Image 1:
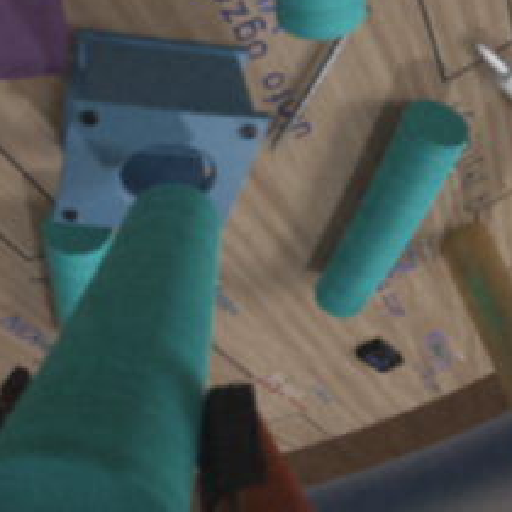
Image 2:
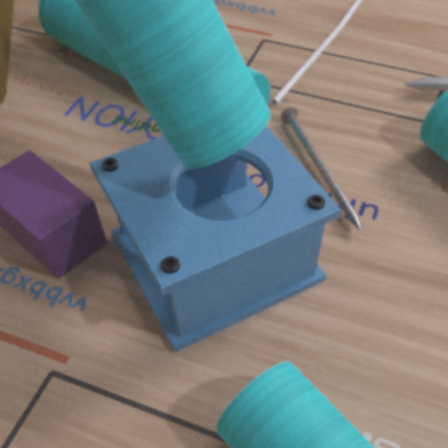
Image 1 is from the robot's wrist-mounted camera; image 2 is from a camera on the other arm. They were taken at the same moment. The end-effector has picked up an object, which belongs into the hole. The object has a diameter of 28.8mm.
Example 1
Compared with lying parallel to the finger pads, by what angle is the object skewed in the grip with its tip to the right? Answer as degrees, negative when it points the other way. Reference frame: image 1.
12
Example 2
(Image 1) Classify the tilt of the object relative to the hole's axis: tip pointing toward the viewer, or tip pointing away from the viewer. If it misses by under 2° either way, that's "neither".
away
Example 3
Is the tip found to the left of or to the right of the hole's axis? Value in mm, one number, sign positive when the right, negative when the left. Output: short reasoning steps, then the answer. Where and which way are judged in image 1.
Tip at x=172, y=227, hole at x=165, y=179
Gap along the axis ≈ 18.4 mm
Pushed straight in, it lands at x=168, y=182
Its miss has a component of 2.1 px to the right
Scale that way ≈ 3.13 px/mm
Offset = 2.1 / 3.13 = 0.7 mm
Final answer: 0.7
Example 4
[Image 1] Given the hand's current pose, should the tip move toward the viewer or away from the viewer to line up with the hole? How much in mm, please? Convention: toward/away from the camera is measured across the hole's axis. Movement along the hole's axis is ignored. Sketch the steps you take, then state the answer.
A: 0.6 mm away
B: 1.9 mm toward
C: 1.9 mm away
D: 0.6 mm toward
Image 1: tip at x=172, y=227, hole at x=165, y=179
Image 2: tip at x=225, y=137, hole at x=221, y=181
Let g be the gap along the axis, d the offset away from image 1's camera, and s the offset to the right in image 1
s ≈ 0.7 mm
In image 1 it looks 15.0 mm out along the axis: 0.75 g + 0.67 d = 15.0
In image 2 it looks 12.4 mm out along the axis: 0.71 g - 0.52 d + 0.48 s = 12.4
Solving: g = 18.3 mm, d = 1.9 mm
Final answer: B
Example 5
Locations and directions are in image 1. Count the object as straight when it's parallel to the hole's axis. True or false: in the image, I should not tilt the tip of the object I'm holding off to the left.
False
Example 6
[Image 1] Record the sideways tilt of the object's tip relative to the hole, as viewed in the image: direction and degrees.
Right, 8°
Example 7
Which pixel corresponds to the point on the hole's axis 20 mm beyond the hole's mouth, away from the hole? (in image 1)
x=170, y=227
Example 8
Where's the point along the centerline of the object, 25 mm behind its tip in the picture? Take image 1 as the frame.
x=163, y=259
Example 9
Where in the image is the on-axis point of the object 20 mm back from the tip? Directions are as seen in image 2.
x=188, y=73
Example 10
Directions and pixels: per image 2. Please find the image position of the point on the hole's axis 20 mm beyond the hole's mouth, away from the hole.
x=218, y=130
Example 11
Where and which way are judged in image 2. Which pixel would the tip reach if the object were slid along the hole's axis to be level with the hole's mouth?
x=227, y=183
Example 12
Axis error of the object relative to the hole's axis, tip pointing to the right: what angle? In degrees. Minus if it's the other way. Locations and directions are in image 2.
28
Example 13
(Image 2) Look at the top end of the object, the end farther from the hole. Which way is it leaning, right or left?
Left
